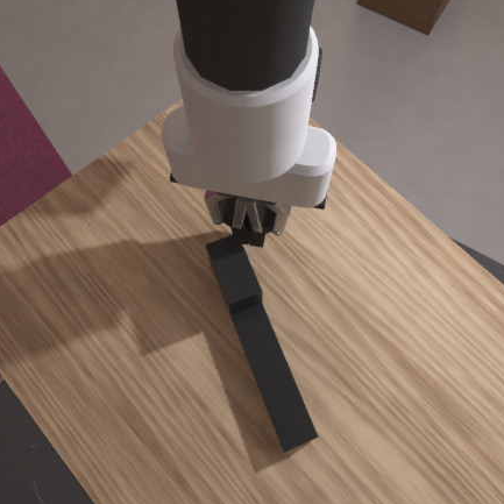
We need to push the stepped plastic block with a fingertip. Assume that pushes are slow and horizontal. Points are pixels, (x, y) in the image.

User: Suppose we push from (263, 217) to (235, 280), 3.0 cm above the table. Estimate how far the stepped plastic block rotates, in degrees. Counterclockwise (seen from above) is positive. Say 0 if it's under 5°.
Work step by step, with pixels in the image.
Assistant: In the image, it goes mostly down.
The center of mass is at (250, 318).
The push's line passes left of the center of mass.
Pushing down, left of the center of mass, turns it counterclockwise.
Answer: 22
